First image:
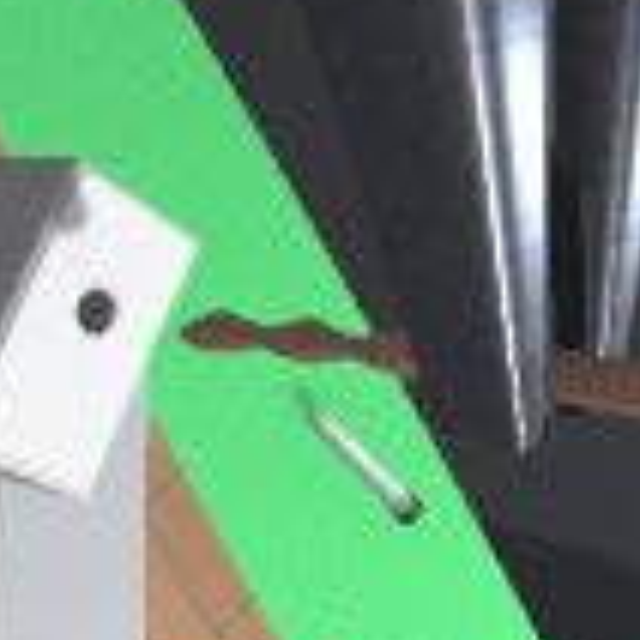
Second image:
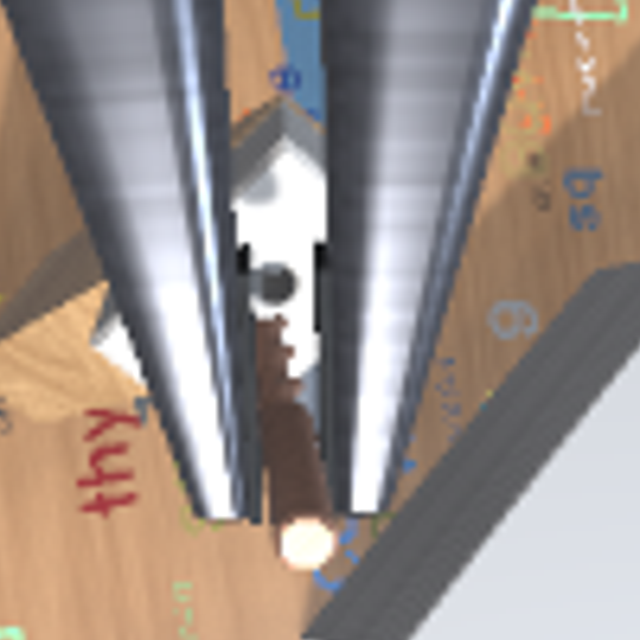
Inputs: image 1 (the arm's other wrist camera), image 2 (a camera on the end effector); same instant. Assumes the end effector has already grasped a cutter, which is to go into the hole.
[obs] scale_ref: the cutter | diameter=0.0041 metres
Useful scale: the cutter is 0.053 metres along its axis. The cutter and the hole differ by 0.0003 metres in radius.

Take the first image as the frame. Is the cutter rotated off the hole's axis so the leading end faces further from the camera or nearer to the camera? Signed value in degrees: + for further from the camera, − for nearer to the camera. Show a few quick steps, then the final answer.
Leading end at (193, 328)
30 mm back along its center line: (467, 360)
If it were straight, that would be at (458, 380)
The difference has a component of 4.7 px further from the camera
At about 7.49 px/mm, that's 4.7 / 7.49 = 0.6 mm
Its tail end leans asin(0.6 / 30) = 1° that way, so its leading end points nearer to the camera
So: -1

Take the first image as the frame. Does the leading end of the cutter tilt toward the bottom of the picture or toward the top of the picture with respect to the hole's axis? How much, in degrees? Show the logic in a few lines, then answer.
Leading end at (193, 328)
30 mm back along its center line: (467, 360)
If it were straight, that would be at (458, 380)
The difference has a component of 20.7 px toward the top of the picture
At about 12.57 px/mm, that's 20.7 / 12.57 = 1.6 mm
Its tail end leans asin(1.6 / 30) = 3° that way, so its leading end points toward the bottom of the picture
So: 3° down

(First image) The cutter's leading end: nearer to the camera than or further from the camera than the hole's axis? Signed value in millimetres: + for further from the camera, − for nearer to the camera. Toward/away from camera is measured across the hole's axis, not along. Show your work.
The first image: leading end at (193, 328), hole at (97, 310)
The second image: leading end at (268, 324), hole at (273, 283)
Let g be the gap along the axis, d the offset away from the first image's camera, and s the offset downward in the first image
s ≈ 0.3 mm
In the first image it looks 8.9 mm out along the axis: 0.64 g + 0.77 d = 8.9
In the second image it looks -0.5 mm across the axis (right is positive): 0.89 d - 0.45 s = -0.5
Solving: g = 14.4 mm, d = -0.4 mm
So: -0.4
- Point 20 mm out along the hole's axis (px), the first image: (241, 333)
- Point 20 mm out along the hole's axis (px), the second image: (274, 342)
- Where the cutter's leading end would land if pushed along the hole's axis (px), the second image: (267, 284)
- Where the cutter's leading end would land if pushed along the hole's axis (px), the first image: (93, 313)
